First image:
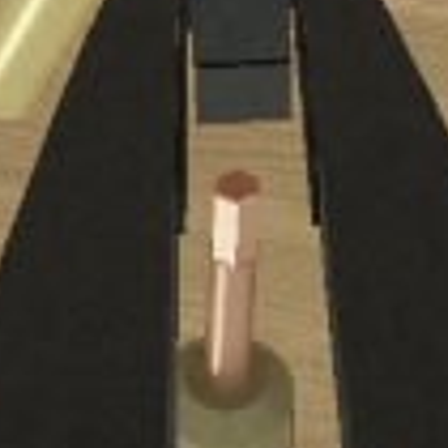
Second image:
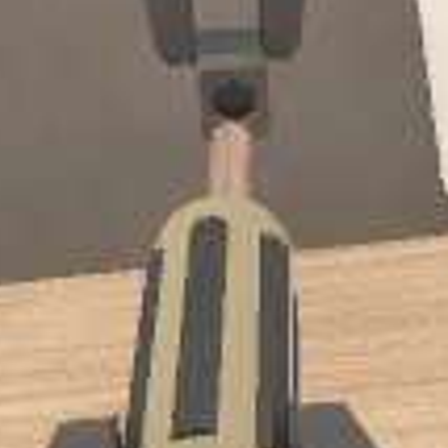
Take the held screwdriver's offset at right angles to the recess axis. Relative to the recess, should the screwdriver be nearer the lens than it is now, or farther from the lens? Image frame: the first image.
Nearer

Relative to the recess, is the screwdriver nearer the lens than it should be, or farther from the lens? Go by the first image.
Farther

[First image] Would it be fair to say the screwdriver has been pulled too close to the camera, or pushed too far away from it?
pushed

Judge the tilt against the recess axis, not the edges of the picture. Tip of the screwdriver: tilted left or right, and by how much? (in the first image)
Right by 4°

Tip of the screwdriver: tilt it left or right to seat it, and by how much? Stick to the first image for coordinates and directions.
Left by 4°

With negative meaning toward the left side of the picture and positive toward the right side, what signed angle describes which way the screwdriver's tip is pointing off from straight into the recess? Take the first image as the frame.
+4°

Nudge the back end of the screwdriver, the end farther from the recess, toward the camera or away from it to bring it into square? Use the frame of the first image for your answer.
Toward the camera

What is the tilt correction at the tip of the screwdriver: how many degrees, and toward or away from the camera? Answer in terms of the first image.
8° away from the camera

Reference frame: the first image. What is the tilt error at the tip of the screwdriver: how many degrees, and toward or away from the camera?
8° toward the camera

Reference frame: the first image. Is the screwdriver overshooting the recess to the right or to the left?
left

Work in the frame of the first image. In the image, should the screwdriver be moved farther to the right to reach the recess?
Yes
